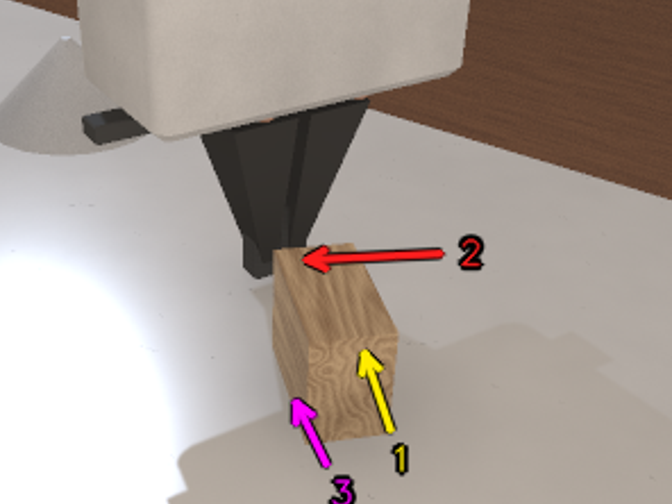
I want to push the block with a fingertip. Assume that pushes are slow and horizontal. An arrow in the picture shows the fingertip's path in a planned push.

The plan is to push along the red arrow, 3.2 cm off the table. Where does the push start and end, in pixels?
From (440, 253) to (307, 259)

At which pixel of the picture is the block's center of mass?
(329, 340)

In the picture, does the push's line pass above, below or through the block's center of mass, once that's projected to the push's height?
Above it

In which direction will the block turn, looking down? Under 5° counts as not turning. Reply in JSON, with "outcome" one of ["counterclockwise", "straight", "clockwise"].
{"outcome": "counterclockwise"}
